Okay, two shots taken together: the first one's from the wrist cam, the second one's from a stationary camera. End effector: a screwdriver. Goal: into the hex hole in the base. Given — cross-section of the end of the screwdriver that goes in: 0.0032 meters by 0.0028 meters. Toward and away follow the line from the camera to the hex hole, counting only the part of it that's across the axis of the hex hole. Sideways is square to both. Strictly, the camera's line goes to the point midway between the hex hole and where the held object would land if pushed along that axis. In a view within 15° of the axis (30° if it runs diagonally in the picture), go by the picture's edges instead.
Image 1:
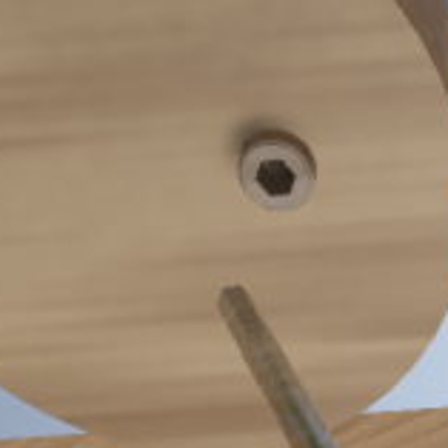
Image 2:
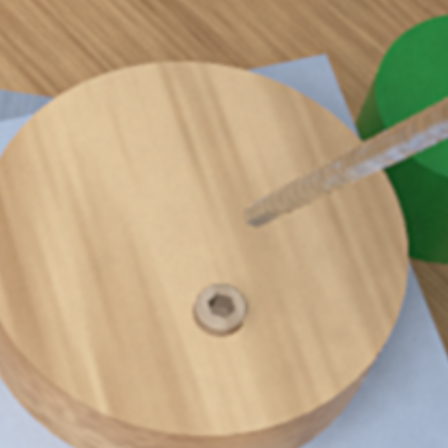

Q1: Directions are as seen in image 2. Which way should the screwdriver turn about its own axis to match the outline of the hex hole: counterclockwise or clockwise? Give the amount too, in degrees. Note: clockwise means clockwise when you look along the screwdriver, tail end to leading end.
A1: Counterclockwise, 3.1°
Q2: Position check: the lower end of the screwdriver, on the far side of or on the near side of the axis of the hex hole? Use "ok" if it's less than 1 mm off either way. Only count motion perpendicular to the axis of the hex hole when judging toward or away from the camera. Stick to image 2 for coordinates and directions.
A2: ok
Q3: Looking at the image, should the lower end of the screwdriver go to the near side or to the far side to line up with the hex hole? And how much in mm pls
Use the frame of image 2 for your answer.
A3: Far side, 0.1 mm
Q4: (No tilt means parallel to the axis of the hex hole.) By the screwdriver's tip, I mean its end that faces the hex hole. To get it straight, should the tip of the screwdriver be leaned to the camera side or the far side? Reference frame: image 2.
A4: Lean it 17.9° to the camera side.
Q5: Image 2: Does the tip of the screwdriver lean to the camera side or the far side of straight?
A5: It leans to the far side, by 17.9°.
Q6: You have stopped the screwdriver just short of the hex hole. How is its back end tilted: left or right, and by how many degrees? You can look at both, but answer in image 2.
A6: Right, 12.7°
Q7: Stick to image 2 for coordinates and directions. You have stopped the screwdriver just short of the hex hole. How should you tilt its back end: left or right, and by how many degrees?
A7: Left, 12.7°
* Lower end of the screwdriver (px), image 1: (234, 301)
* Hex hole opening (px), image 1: (275, 178)
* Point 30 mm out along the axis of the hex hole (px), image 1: (224, 327)
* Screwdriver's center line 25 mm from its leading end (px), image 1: (302, 426)
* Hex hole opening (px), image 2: (221, 305)
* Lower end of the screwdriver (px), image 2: (254, 215)
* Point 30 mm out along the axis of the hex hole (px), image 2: (261, 195)
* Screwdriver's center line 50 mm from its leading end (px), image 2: (405, 139)
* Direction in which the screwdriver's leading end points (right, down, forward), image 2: [-0.04, 0.06, 1.00]
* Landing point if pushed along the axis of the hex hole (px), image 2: (222, 305)
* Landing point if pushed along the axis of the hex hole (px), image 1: (276, 177)
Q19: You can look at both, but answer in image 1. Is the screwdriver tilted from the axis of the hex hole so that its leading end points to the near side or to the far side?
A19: Far side
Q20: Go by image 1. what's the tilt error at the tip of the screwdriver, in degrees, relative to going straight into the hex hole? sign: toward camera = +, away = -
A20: -12.2°
